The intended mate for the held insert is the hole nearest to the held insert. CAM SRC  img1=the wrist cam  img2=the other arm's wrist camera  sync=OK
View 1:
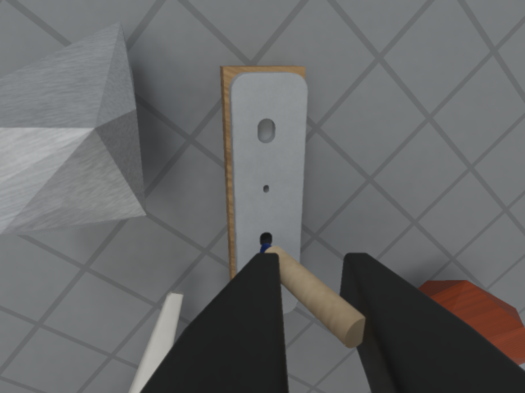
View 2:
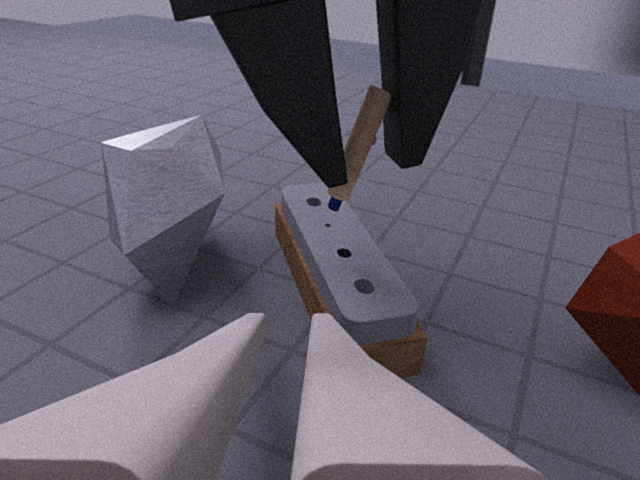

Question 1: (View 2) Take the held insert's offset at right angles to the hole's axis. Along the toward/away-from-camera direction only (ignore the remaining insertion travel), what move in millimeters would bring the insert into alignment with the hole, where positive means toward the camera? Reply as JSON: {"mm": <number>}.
{"mm": 3.7}

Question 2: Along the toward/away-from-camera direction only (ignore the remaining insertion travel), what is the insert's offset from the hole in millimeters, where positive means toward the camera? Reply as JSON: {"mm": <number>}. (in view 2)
{"mm": -3.7}

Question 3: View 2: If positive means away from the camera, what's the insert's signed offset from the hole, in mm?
+3.7 mm

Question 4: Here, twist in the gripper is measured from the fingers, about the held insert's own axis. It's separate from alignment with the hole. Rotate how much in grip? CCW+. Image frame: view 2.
+11.8°

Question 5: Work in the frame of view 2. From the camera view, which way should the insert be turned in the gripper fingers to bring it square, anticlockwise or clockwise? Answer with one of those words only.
anticlockwise

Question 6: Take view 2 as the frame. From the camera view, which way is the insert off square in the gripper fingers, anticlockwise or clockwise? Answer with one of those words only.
clockwise

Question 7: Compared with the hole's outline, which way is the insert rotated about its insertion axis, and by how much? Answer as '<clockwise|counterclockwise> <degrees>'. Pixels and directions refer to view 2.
clockwise 12.2

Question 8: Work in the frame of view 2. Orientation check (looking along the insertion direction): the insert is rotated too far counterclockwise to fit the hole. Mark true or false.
False

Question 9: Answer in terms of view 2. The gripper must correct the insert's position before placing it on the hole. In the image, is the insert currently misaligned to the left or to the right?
To the left

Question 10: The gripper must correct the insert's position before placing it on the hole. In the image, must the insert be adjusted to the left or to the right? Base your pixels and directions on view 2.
To the right

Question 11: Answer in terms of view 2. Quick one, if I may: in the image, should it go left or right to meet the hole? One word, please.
right

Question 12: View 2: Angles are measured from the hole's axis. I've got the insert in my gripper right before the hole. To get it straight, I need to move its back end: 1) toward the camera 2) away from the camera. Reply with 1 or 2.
1

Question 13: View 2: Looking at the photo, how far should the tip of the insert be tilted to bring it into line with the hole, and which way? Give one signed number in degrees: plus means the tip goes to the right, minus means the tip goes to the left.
17.9°

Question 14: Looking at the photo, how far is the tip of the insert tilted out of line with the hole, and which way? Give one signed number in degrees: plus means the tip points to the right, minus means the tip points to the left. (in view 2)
-17.9°
